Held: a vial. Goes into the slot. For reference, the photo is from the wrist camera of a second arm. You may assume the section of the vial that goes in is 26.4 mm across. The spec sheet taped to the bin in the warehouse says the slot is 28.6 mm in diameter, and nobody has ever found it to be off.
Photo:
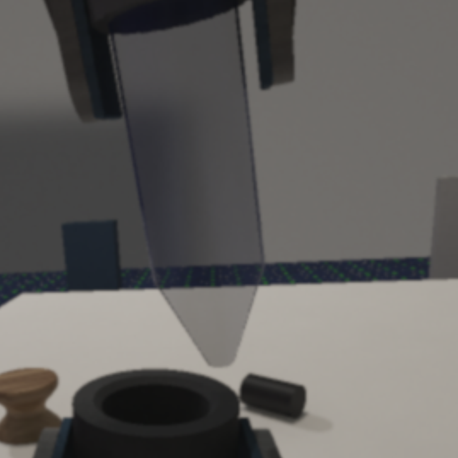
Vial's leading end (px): (221, 362)
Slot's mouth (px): (155, 397)
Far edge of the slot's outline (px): (159, 377)
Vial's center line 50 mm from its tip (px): (192, 155)
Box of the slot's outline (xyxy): [101, 377, 210, 421]
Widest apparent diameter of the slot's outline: 110 px
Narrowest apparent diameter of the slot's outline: 44 px
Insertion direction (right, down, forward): [0.00, 0.96, 0.27]
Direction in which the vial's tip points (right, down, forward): [0.17, 0.93, 0.32]
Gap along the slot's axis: 10.7 mm
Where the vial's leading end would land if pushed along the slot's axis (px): (219, 401)

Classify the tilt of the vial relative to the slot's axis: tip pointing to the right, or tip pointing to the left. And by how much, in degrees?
Right, 10°

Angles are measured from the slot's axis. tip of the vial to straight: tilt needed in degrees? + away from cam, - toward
-4°

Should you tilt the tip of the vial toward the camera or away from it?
toward

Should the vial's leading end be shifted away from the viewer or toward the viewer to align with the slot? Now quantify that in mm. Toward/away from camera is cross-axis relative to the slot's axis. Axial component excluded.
Away, 1.3 mm
